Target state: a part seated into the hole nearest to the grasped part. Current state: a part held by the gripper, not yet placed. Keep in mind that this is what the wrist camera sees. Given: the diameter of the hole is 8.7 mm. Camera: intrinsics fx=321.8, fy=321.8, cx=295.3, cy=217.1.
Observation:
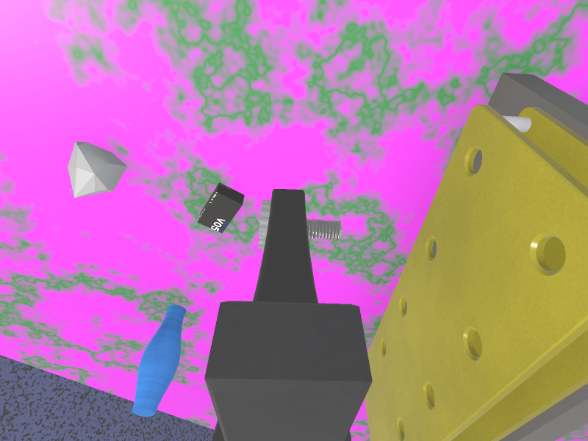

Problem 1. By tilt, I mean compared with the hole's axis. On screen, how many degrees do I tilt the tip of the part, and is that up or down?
2°, up
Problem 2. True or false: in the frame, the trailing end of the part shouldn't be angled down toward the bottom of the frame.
False
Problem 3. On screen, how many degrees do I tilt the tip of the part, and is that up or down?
2°, up
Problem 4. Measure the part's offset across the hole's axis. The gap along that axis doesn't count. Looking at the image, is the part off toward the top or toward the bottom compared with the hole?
It's off toward the top of the image.
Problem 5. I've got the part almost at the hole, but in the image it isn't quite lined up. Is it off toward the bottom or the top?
top
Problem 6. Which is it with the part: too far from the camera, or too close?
Too close to the camera, 11.1 mm.
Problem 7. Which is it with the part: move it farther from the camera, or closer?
Move it farther from the camera, 11.1 mm.
